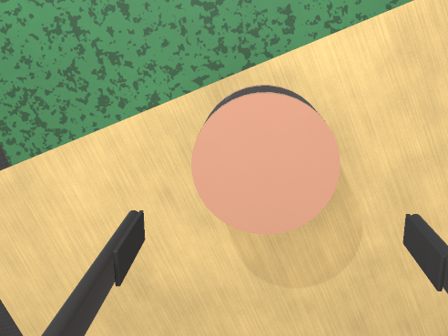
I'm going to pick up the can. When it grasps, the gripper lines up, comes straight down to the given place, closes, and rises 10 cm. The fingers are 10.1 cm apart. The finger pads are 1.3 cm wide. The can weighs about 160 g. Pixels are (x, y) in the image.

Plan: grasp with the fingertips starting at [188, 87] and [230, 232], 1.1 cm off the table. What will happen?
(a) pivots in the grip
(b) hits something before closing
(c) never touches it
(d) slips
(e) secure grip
d
